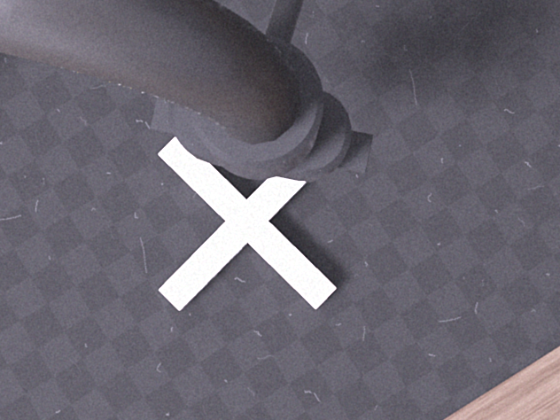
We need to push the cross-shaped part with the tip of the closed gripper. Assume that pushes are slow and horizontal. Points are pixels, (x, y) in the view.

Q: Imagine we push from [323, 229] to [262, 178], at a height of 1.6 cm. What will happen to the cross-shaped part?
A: It slides, and turns counterclockwise by about 20° (seen from above).
